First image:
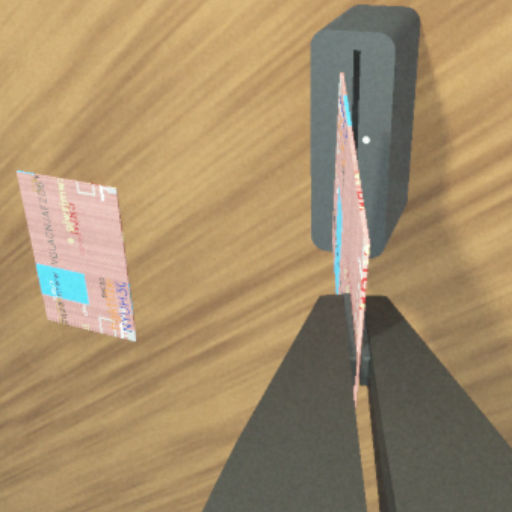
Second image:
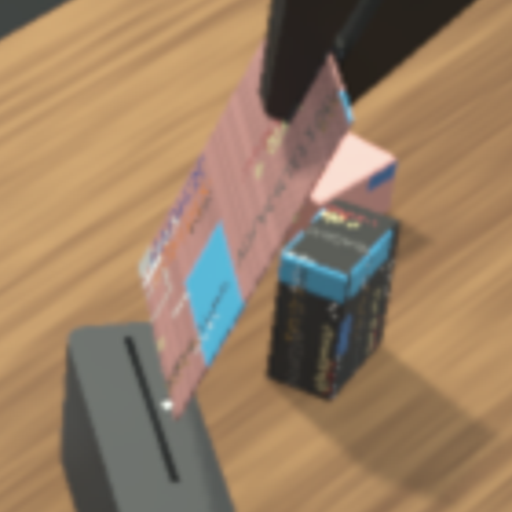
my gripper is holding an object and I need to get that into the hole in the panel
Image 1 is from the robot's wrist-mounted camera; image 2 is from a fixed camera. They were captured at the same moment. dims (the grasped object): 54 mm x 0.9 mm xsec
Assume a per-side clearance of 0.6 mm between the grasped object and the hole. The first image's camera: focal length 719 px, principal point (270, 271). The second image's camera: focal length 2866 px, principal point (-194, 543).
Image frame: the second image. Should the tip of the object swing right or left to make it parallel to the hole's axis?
right
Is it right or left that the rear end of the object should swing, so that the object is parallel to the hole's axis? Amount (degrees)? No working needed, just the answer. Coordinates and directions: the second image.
20° left
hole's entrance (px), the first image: (354, 138)
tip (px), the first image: (337, 161)
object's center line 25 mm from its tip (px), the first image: (341, 203)
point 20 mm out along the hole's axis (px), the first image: (336, 162)
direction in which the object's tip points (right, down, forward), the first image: [0.03, -0.58, 0.81]
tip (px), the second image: (157, 341)
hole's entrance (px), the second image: (150, 407)
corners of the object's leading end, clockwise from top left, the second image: (139, 270), (142, 271), (177, 417), (173, 416)
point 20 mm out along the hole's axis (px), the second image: (157, 339)
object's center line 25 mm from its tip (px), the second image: (203, 260)
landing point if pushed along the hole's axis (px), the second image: (151, 407)
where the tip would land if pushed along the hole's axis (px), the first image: (354, 138)
